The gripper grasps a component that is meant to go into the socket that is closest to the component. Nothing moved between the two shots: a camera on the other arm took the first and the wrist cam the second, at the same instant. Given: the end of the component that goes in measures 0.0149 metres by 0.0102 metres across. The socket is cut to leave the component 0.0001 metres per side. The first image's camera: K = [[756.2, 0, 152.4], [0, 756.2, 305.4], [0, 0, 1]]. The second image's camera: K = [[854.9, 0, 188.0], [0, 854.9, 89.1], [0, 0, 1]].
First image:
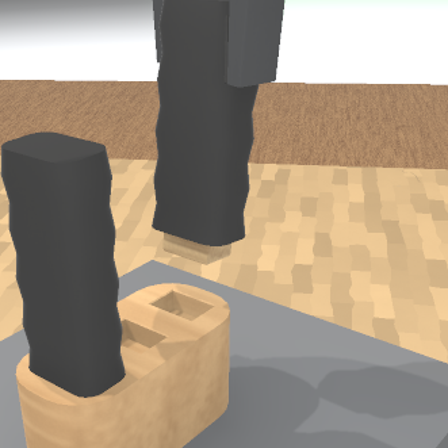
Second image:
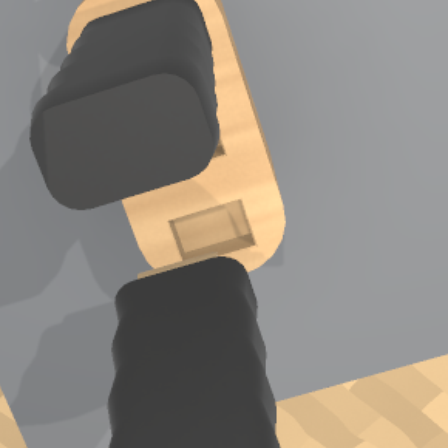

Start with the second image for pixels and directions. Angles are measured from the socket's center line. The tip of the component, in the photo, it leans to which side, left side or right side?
left

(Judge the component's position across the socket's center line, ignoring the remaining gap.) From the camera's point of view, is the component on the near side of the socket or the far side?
The far side.

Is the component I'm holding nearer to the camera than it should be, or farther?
It's farther than it should be.

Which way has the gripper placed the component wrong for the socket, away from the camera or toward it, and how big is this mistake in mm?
Away from the camera, 1.5 mm.

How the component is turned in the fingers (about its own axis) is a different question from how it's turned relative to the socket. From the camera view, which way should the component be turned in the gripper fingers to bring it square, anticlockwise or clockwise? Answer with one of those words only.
clockwise

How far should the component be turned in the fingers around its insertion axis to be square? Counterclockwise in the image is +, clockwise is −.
-17°

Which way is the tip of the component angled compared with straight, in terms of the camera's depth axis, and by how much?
Toward the camera, 6°

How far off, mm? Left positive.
5.3 mm
